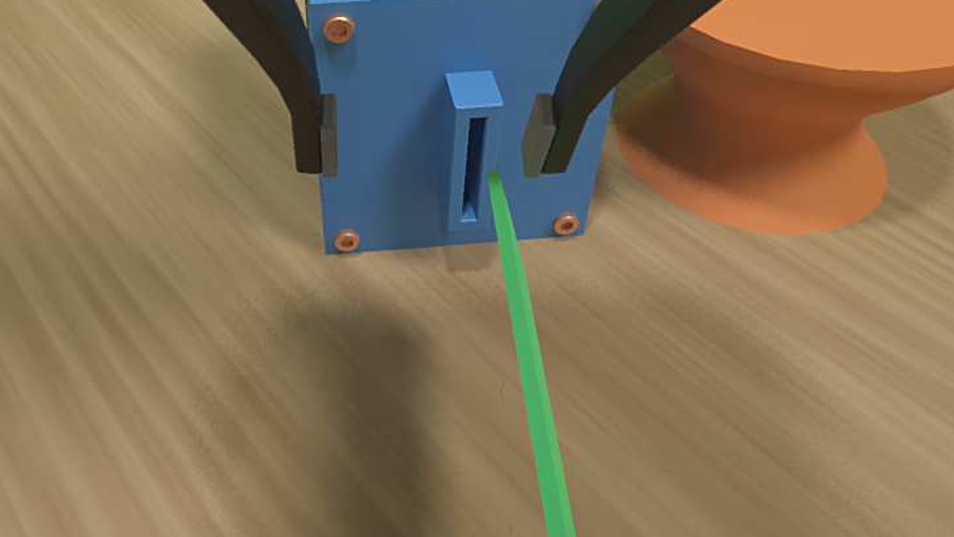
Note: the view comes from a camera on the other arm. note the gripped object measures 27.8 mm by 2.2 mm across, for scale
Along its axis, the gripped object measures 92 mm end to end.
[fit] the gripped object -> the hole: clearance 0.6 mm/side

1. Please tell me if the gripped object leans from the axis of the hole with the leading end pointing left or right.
right
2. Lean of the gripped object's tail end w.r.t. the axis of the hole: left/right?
left
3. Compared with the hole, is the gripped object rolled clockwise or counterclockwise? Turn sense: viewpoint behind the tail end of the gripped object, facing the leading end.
counterclockwise
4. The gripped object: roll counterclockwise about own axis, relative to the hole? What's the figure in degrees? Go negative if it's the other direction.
15.8
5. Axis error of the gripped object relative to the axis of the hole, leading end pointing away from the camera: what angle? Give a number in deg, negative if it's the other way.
-0.4
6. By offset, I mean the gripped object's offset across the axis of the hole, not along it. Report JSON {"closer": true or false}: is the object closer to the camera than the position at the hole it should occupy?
{"closer": true}
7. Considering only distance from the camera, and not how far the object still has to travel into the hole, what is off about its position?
It is too close to the camera
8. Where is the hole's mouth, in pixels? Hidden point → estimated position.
(473, 172)
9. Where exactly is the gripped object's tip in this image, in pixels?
(506, 223)
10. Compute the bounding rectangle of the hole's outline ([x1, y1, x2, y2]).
[461, 118, 486, 221]
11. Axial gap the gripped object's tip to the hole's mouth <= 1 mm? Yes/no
no
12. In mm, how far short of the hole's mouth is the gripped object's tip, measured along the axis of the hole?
27.1 mm
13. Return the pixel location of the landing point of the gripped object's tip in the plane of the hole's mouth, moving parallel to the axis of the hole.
(478, 133)
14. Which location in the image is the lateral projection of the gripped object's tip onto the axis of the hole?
(499, 262)
